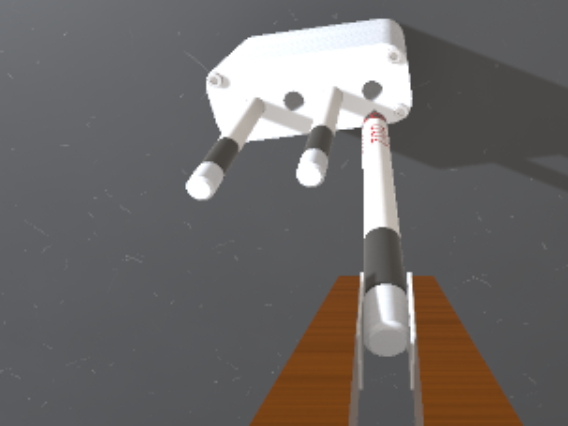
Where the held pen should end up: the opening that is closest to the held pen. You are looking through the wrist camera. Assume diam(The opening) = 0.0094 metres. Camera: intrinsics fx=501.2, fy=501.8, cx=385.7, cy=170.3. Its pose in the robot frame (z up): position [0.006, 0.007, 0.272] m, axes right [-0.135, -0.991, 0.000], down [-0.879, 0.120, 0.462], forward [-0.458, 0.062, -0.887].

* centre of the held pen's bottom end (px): [374, 110]
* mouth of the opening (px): [372, 90]
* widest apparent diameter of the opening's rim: 21 px
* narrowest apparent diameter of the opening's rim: 20 px
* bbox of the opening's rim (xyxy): [362, 80, 383, 100]
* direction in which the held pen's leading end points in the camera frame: [-0.04, -0.46, 0.89]
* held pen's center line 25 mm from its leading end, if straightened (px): [372, 135]
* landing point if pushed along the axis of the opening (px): [375, 88]

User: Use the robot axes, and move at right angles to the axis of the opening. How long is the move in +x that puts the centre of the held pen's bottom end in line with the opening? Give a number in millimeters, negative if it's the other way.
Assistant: -0.9

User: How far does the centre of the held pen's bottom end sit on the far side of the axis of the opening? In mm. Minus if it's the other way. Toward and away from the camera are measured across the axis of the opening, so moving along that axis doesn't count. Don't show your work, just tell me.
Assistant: -1.2

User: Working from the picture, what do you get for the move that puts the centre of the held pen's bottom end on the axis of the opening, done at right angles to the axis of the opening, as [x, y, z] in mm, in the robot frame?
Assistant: [-0.9, 1.4, 0.0]

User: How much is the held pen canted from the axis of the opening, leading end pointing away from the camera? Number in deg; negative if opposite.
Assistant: 0

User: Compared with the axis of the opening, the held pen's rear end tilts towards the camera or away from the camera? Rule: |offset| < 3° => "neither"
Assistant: neither

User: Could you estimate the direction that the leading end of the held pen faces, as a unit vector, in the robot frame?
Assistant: [0.00, 0.04, -1.00]
